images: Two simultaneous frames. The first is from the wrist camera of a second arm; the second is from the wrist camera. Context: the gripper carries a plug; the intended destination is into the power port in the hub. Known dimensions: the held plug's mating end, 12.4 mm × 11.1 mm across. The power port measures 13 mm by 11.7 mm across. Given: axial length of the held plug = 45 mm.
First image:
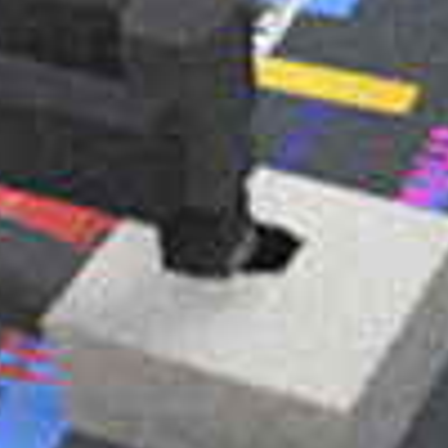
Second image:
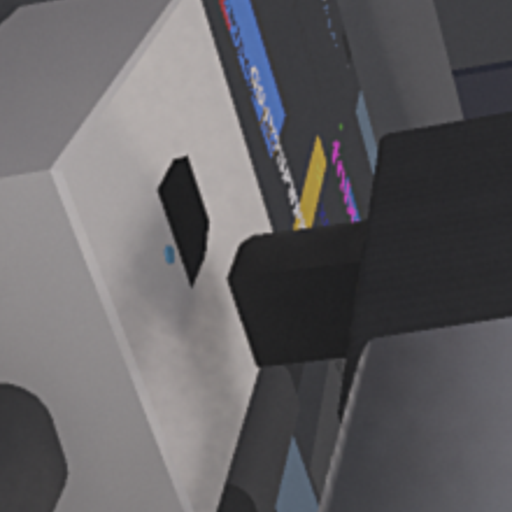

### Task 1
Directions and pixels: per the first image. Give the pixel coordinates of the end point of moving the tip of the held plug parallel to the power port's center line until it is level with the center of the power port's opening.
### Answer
(215, 280)
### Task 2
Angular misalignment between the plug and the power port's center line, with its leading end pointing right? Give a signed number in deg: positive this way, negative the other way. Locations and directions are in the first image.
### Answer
1
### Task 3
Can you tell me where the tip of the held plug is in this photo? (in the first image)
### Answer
(212, 254)
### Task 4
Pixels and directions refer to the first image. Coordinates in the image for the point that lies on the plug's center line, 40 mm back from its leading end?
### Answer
(182, 40)
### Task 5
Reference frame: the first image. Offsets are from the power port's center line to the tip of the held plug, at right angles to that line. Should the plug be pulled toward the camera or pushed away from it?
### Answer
pushed
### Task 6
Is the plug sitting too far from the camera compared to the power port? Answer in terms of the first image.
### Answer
No
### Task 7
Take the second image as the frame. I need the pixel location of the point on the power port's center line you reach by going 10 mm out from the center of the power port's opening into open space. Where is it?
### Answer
(271, 200)
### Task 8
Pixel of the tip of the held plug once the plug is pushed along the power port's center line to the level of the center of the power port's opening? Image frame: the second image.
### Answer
(204, 300)
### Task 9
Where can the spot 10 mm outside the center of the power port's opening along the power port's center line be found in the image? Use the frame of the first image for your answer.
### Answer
(257, 201)
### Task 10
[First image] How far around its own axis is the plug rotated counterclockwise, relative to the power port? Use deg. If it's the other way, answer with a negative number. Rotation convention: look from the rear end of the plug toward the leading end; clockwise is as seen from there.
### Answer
2
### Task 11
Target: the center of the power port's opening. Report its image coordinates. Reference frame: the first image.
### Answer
(262, 249)
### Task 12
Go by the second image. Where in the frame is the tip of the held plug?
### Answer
(250, 293)
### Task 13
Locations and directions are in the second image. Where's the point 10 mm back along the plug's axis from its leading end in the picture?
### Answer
(335, 283)
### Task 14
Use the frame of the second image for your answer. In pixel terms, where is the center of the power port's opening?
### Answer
(187, 213)
